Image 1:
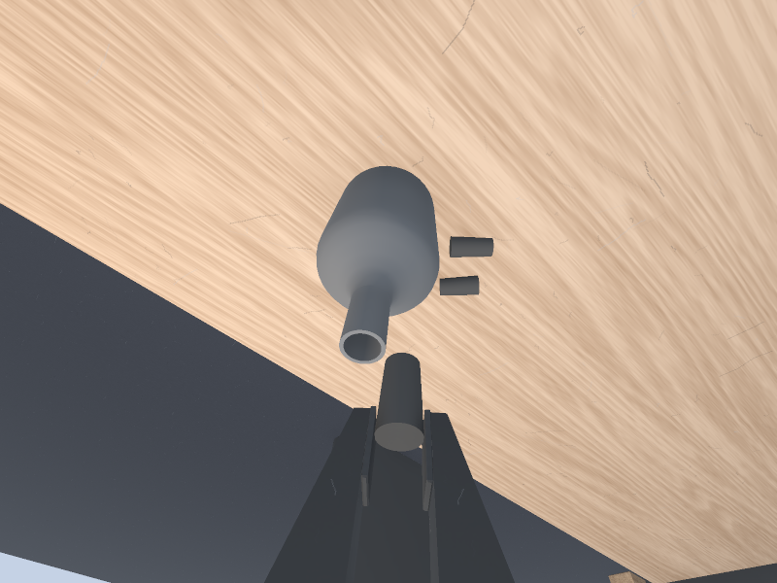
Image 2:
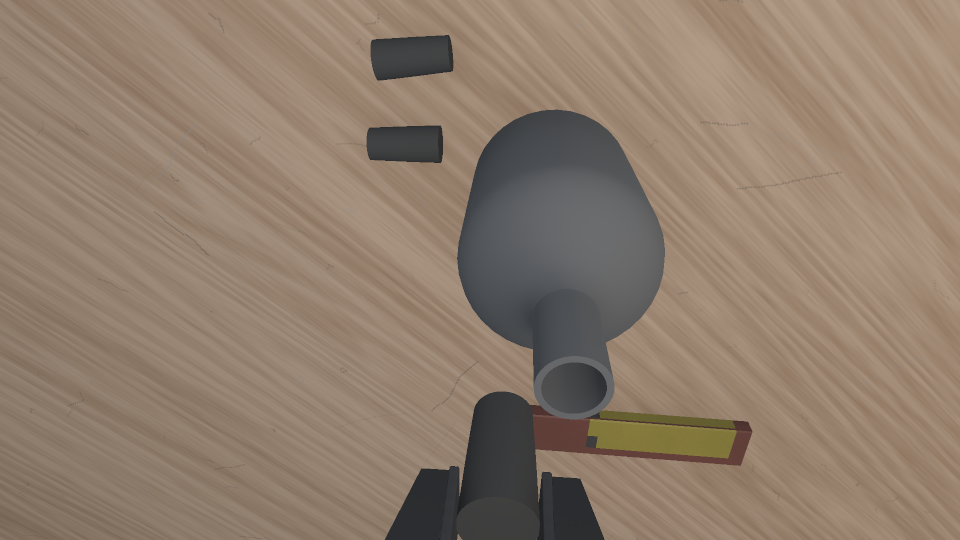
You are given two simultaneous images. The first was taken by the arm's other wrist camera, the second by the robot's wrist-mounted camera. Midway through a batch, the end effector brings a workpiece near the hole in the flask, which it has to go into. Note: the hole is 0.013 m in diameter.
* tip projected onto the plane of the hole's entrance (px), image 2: x=504, y=388
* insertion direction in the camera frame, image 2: [0.07, -0.47, 0.88]
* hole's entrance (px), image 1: x=362, y=347
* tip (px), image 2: x=503, y=414
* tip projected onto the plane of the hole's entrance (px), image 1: x=403, y=348
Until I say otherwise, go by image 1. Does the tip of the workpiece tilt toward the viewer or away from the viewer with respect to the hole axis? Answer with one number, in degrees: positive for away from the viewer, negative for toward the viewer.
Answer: 0
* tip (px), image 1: x=402, y=365
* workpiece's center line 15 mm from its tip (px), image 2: x=500, y=475
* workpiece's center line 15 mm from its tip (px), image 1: x=400, y=405
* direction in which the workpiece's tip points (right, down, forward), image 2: [0.07, -0.47, 0.88]
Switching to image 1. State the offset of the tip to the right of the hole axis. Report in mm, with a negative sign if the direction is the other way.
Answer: 13.7
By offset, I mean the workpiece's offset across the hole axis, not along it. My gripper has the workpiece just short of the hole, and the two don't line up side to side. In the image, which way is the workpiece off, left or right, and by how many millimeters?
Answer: Right, 13.7 mm
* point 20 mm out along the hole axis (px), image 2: x=582, y=465
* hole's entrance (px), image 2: x=573, y=388
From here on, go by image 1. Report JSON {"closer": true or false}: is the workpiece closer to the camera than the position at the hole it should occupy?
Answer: {"closer": true}
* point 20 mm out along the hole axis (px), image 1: x=353, y=396
